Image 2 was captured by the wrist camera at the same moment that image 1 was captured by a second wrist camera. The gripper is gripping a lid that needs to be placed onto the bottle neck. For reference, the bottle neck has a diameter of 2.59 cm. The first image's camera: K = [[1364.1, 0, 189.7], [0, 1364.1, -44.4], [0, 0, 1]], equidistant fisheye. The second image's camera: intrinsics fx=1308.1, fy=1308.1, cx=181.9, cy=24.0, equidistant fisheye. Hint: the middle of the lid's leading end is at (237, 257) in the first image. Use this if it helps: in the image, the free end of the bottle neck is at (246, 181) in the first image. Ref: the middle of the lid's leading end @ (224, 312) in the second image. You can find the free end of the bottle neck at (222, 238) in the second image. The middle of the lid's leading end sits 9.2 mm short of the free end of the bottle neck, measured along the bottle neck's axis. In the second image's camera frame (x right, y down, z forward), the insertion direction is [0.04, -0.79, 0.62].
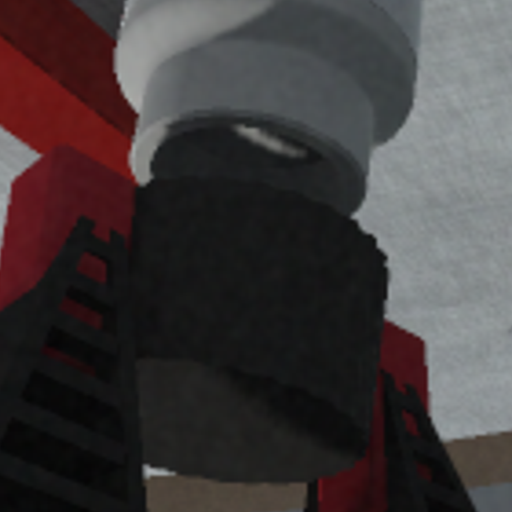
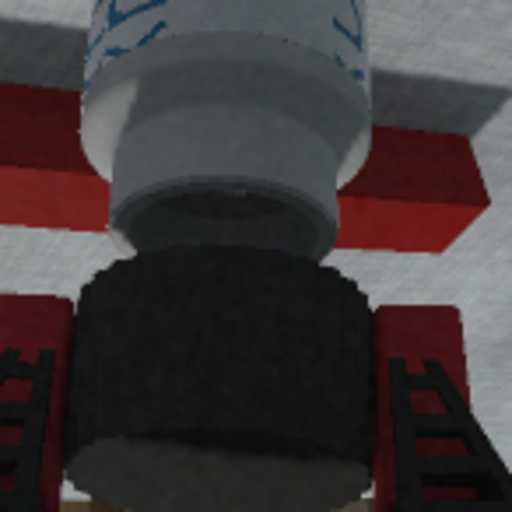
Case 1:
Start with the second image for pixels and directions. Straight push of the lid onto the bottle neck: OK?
Yes. It's lined up and straight, so push it straight on.
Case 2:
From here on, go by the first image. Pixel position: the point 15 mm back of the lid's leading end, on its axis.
(213, 387)
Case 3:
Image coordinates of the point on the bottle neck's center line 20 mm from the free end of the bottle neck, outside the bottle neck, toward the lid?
(218, 348)
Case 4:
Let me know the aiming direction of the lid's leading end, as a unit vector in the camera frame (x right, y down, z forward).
[0.18, -0.74, 0.64]
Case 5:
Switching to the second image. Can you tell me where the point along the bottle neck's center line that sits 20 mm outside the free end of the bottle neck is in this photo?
(217, 404)
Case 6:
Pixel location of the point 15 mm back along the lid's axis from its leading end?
(218, 441)
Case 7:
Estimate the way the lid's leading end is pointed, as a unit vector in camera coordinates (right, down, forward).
[0.05, -0.79, 0.61]
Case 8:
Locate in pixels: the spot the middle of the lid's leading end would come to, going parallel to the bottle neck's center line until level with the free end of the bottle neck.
(226, 238)
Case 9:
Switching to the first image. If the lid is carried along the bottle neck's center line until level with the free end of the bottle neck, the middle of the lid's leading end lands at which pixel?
(249, 183)
